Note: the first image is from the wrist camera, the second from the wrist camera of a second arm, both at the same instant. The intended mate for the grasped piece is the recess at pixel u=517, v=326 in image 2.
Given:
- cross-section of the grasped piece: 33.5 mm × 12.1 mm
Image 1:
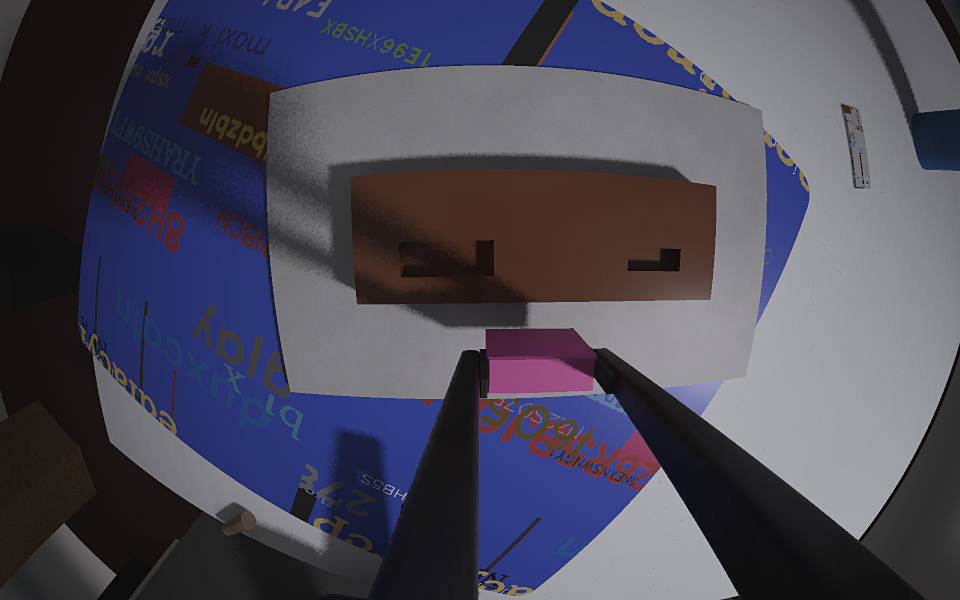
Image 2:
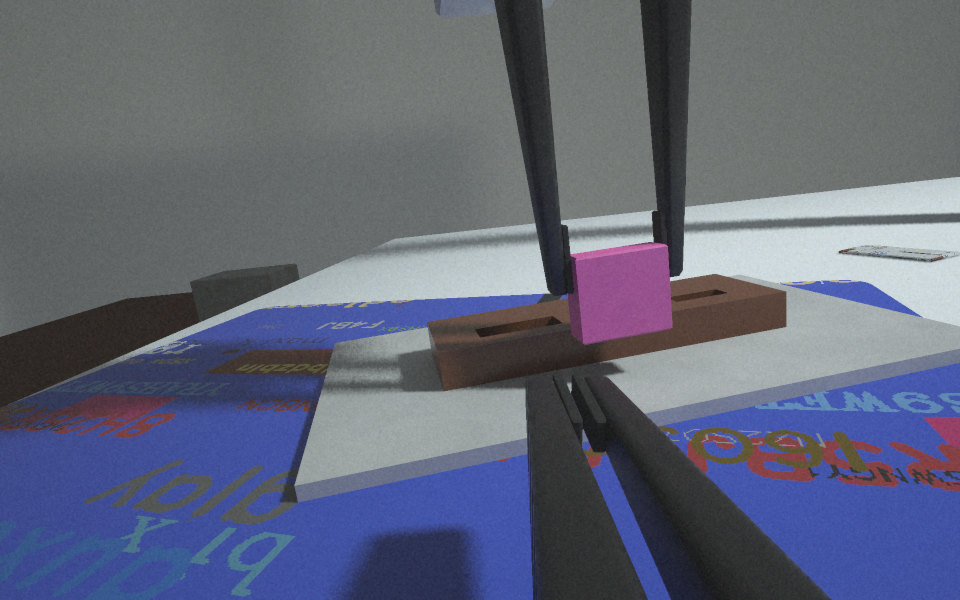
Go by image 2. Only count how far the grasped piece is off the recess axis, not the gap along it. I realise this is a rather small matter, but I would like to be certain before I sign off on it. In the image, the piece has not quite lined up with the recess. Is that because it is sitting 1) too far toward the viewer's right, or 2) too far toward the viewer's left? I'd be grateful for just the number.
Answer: 1

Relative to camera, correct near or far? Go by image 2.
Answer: Far
